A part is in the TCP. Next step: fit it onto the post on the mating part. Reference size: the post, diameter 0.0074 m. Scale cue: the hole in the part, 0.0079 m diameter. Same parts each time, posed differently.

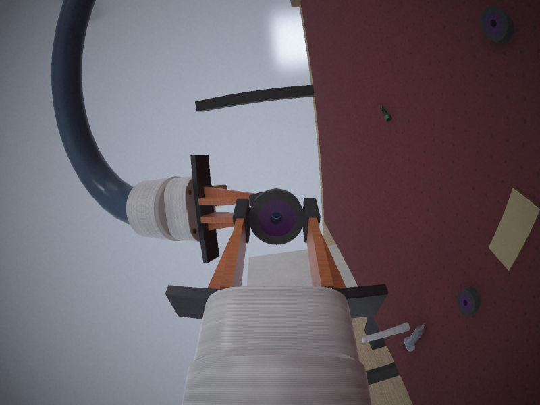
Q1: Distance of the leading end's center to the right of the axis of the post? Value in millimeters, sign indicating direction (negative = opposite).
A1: 0.0
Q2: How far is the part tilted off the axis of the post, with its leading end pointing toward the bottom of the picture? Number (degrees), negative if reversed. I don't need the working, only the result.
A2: 0
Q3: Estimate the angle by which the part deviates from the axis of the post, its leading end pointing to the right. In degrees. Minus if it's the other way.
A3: 0
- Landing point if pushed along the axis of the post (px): [276, 213]
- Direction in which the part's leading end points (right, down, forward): [0.02, -0.16, 0.99]
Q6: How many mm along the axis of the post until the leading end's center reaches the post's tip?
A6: Unclear when looking along the axis: about 0 to 13 mm. A side view would help.

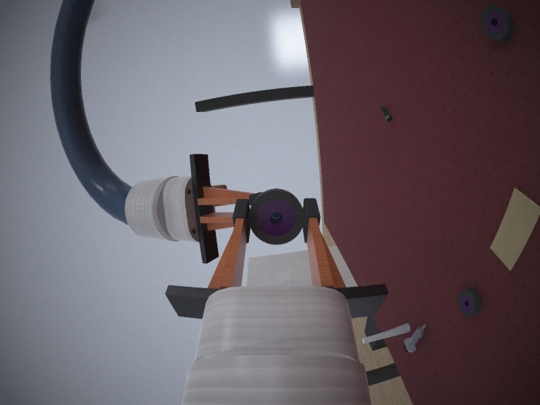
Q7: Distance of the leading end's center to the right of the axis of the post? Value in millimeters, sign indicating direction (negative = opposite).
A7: 0.0
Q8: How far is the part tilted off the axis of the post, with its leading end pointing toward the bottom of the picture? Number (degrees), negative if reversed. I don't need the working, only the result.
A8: 0
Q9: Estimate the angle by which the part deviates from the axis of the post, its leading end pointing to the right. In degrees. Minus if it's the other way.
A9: 0
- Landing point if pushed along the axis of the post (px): [276, 213]
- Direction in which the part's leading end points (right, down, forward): [0.02, -0.16, 0.99]
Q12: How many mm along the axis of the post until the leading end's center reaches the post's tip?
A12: Unclear when looking along the axis: about 0 to 10 mm. A side view would help.

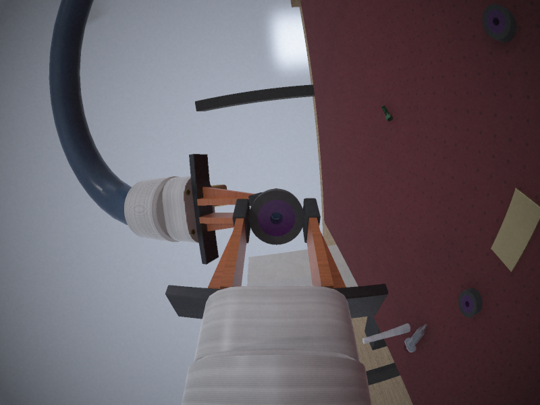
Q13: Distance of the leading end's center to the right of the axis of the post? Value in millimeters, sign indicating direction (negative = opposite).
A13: 0.0
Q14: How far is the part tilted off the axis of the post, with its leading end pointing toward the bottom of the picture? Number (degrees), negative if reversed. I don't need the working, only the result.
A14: 0
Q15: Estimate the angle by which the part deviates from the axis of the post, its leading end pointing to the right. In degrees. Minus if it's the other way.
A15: 0
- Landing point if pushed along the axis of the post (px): [276, 214]
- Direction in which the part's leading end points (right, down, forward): [0.02, -0.16, 0.99]
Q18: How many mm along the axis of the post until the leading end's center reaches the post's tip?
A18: Unclear when looking along the axis: about 0 to 9 mm. A side view would help.
